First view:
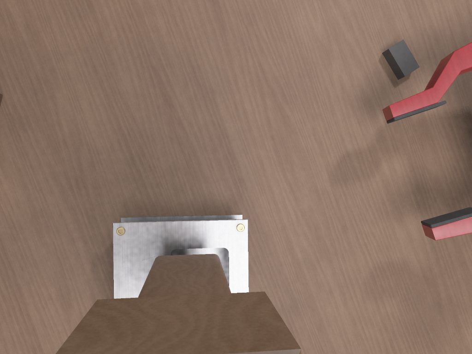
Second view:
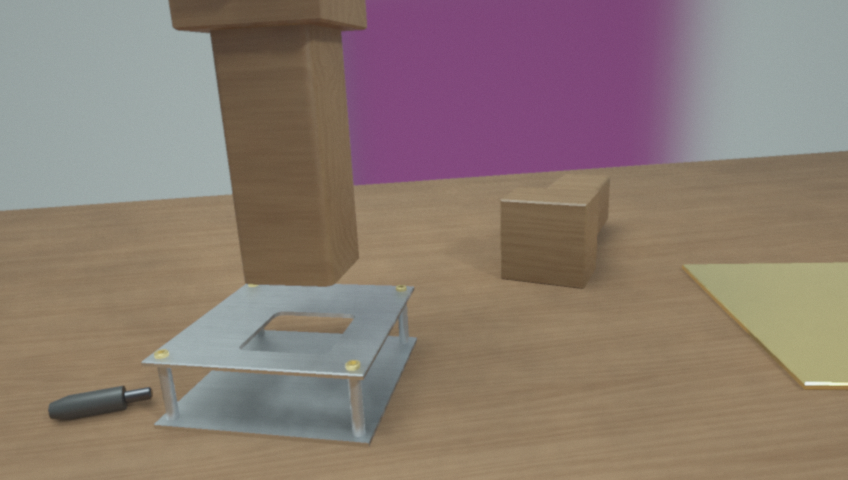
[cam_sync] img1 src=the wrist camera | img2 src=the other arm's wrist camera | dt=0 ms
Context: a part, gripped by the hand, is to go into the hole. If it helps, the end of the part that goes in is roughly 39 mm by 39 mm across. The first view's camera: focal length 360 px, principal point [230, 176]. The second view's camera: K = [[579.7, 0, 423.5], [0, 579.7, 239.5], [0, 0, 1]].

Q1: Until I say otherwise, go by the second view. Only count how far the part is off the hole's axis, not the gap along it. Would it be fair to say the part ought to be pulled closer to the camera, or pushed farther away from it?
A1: pulled
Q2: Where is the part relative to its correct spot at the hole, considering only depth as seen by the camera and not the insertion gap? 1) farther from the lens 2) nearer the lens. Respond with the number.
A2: 1
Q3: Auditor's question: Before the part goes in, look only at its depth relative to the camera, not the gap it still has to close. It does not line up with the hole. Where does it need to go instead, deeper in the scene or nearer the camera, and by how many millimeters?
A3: Nearer the camera, 7 mm
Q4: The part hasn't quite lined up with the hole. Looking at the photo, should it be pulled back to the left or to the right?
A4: It should be pulled back to the left.
